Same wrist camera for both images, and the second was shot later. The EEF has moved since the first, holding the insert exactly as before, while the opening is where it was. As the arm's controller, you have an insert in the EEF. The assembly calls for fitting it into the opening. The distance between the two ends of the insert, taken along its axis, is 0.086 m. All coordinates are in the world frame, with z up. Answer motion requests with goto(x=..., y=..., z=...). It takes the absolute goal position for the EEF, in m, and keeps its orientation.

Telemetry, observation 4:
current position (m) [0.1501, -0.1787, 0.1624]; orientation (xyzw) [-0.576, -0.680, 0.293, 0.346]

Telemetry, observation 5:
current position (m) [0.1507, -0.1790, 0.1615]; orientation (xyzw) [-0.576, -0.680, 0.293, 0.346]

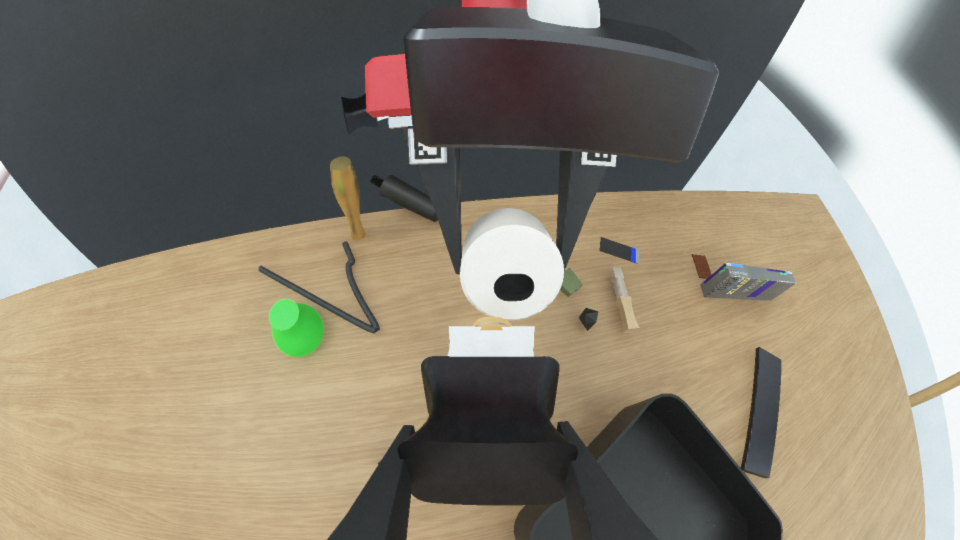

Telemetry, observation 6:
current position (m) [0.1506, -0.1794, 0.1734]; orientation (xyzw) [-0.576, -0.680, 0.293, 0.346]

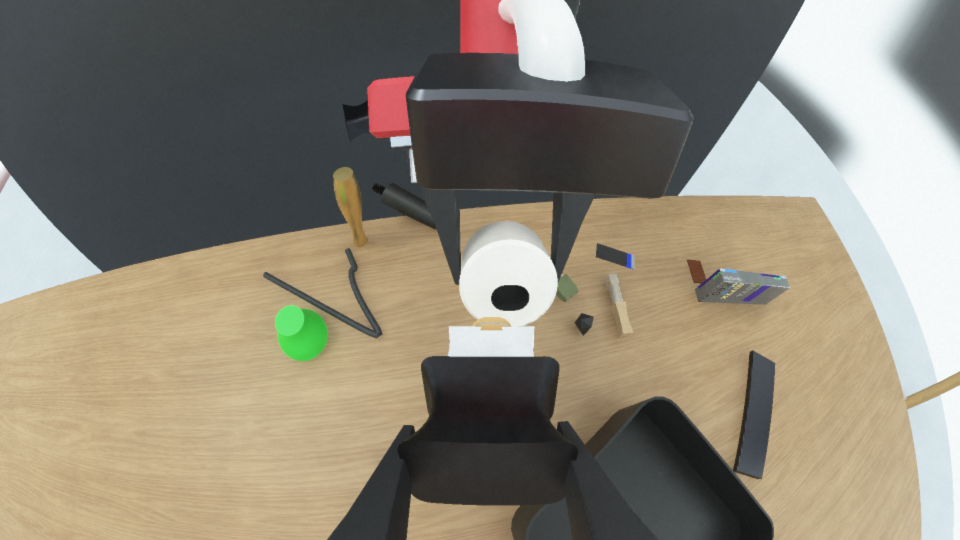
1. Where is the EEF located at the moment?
[0.1506, -0.1794, 0.1734]

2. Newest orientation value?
[-0.576, -0.680, 0.293, 0.346]

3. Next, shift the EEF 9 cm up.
goto(x=0.1506, y=-0.1794, z=0.2634)
